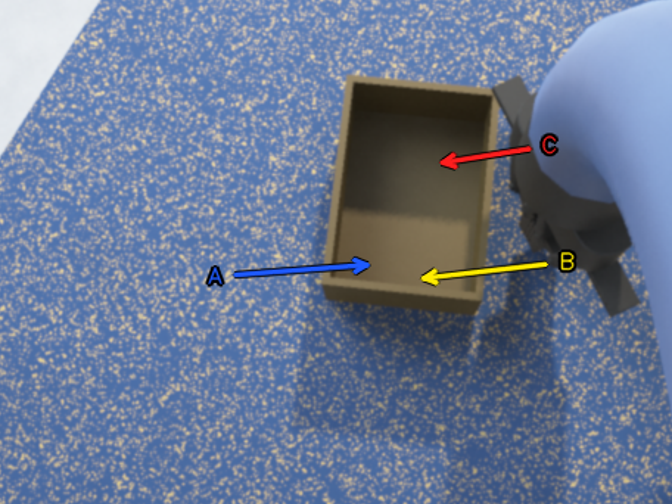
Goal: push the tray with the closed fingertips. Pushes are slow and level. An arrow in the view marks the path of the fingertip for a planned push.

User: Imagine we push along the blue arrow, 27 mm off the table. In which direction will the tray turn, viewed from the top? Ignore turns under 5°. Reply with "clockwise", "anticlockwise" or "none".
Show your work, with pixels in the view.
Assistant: The push goes from (235, 274) to (366, 264).
In the view, it goes mostly right.
The center of mass is at (411, 199).
The push's line passes below the center of mass.
Pushing right, below the center of mass, turns it counterclockwise.
Answer: anticlockwise
